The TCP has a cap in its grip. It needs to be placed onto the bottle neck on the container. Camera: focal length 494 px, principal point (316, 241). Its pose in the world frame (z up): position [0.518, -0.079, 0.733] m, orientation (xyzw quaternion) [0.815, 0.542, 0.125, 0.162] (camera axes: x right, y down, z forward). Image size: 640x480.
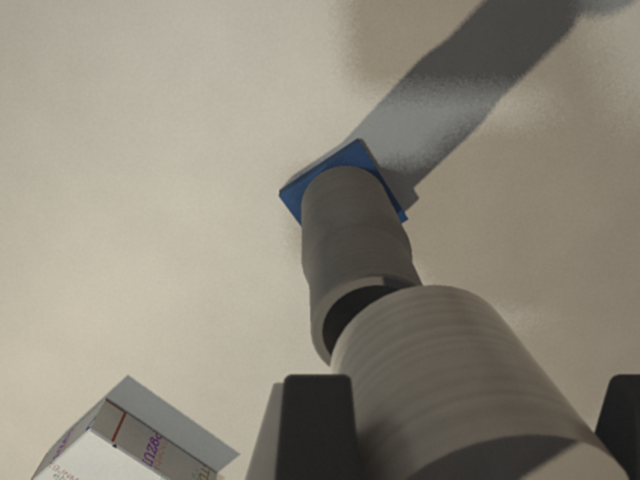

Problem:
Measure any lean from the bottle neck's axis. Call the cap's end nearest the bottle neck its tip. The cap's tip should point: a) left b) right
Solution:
b

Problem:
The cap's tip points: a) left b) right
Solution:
a

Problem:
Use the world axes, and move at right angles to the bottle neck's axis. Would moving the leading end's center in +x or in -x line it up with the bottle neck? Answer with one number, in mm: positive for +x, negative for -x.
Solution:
-1

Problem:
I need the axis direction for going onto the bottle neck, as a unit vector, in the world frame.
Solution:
[0.00, 0.00, -1.00]

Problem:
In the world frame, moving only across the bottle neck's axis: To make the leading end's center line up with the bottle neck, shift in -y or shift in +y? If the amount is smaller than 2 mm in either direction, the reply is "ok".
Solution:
-y

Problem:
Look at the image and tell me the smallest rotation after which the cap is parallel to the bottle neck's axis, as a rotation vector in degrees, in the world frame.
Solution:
[3, -1, 0]
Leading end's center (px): (420, 364)
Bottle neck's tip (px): (373, 330)
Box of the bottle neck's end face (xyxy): [313, 277, 434, 379]
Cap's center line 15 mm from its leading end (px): (456, 444)
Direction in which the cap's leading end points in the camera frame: [-0.09, -0.40, 0.91]
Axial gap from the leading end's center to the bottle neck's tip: 11 mm
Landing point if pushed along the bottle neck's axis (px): (405, 322)
